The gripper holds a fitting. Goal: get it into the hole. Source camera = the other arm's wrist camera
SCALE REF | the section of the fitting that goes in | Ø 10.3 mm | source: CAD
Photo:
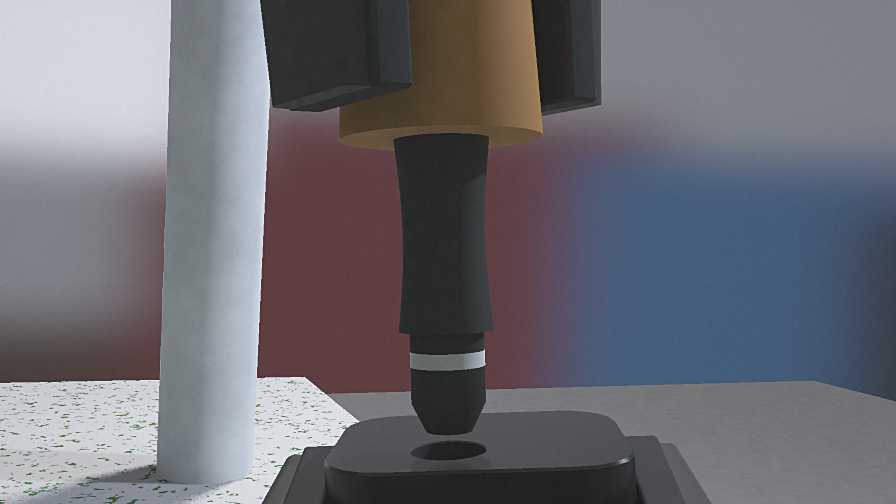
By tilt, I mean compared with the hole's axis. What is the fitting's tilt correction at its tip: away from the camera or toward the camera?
The tip needs 2° away from the camera.
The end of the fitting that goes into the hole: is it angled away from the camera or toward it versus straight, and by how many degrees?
Toward the camera, 2°
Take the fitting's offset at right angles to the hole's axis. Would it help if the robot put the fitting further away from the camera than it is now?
Yes
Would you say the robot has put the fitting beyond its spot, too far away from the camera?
No
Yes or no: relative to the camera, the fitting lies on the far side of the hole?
No
